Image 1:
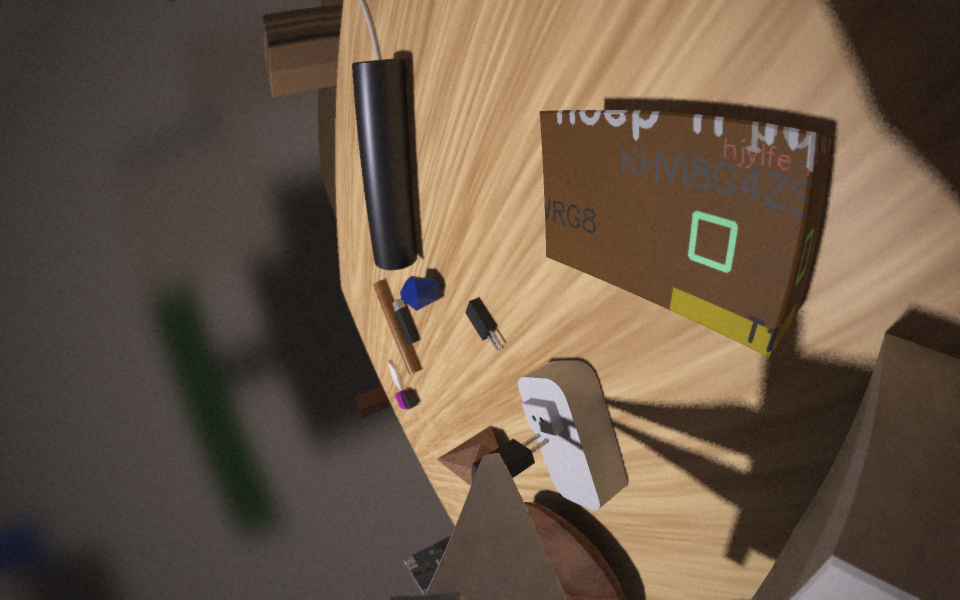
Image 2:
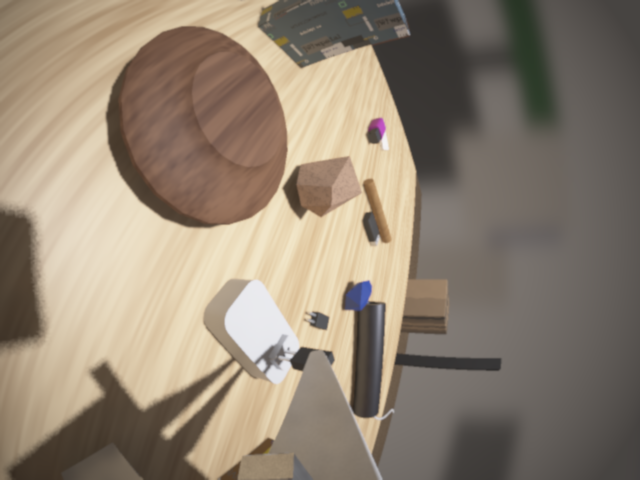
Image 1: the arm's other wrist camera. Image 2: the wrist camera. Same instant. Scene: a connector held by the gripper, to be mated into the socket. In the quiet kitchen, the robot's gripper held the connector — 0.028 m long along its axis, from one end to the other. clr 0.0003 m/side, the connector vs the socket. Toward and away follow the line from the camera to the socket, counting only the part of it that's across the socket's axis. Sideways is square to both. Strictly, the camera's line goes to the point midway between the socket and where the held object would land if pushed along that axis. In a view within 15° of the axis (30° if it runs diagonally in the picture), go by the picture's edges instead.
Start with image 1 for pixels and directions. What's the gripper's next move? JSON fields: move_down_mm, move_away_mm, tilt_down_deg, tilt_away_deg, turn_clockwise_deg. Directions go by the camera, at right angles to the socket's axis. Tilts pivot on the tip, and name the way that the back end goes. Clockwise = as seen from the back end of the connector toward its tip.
{"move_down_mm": -7.0, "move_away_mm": 1.3, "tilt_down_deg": -2, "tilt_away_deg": -1, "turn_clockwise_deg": -15}
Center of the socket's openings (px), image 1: (537, 419)
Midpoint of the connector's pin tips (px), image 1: (543, 437)
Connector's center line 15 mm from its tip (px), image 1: (511, 458)
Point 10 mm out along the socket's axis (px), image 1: (516, 431)
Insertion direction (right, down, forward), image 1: [0.84, -0.32, 0.44]
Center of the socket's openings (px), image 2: (286, 353)
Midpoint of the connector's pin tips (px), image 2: (282, 354)
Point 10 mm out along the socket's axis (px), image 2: (302, 356)
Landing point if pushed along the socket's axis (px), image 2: (278, 353)
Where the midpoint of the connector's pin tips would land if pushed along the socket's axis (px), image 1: (548, 434)

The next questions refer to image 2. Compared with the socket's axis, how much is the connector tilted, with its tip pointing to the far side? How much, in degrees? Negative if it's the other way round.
2.3
